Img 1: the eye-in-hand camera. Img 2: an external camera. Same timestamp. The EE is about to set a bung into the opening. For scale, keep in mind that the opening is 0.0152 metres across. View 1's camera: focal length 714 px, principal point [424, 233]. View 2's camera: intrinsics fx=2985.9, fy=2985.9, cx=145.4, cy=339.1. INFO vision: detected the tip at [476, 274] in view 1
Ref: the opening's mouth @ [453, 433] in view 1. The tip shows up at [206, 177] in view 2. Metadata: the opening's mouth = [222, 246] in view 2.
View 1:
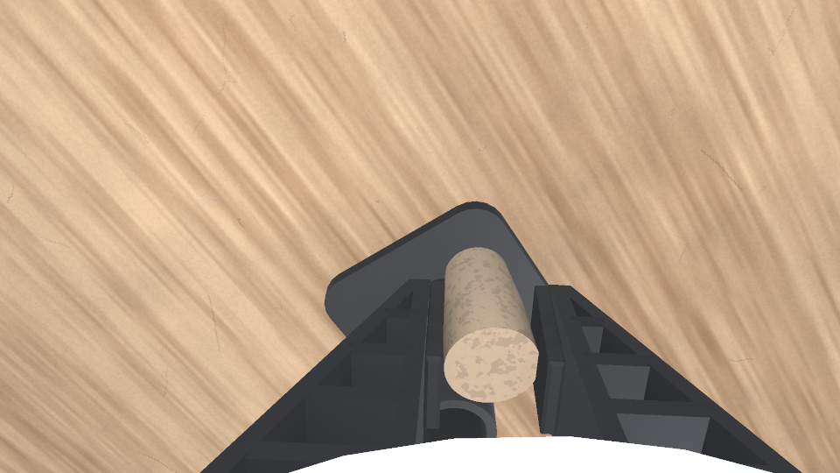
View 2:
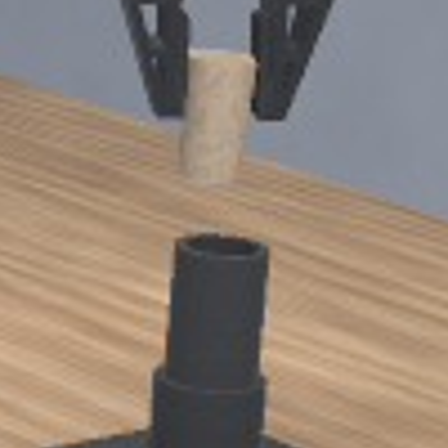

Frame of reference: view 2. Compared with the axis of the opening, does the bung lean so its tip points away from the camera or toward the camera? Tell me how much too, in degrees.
away, 1°
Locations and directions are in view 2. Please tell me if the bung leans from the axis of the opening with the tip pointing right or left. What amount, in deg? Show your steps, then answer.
Tip at [206, 177]
20 mm back along its center line: [218, 87]
If it were straight, that would be at [214, 86]
The difference has a component of 4.3 px right
At about 4.67 px/mm, that's 4.3 / 4.67 = 0.9 mm
Its back end leans asin(0.9 / 20) = 3° that way, so its tip points left
Answer: left, 3°
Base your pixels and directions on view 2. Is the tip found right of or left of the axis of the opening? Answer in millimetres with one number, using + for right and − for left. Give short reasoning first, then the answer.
Tip at [206, 177], opening at [222, 246]
Gap along the axis ≈ 3.8 mm
Pushed straight in, it lands at [204, 194]
Its miss has a component of 22.2 px left
Scale that way ≈ 4.78 px/mm
Offset = 22.2 / 4.78 = 4.6 mm
Answer: -4.6
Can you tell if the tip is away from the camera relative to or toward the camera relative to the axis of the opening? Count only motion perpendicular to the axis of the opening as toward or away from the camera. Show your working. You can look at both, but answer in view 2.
View 2: tip at [206, 177], opening at [222, 246]
View 1: tip at [476, 274], opening at [453, 433]
Let g be the gap along the axis, d the offset away from view 2's camera, and s the offset to the right in view 2
s ≈ -4.6 mm
In view 2 it looks 14.5 mm out along the axis: 0.97 g + 0.25 d = 14.5
In view 1 it looks -29.1 mm out along the axis: 0.69 g - 0.7 d + 0.16 s = -29.1
Solving: g = 3.6 mm, d = 44.1 mm
Answer: away
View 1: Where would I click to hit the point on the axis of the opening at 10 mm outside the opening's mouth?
[454, 467]
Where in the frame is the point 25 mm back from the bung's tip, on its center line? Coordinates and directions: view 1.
[491, 359]
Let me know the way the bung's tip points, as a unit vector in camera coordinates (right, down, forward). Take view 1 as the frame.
[-0.03, -0.50, 0.87]
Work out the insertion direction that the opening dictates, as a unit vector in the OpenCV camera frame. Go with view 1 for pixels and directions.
[0.01, -0.47, 0.88]
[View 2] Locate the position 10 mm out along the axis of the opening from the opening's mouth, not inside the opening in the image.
[226, 198]
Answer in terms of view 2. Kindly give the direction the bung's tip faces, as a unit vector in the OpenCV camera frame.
[-0.12, 0.95, 0.30]
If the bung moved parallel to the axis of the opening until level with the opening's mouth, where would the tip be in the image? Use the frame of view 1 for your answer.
[475, 263]
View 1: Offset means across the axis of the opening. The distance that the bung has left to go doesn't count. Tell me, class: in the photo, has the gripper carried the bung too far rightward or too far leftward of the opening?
It has carried it too far rightward.
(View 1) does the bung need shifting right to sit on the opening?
no
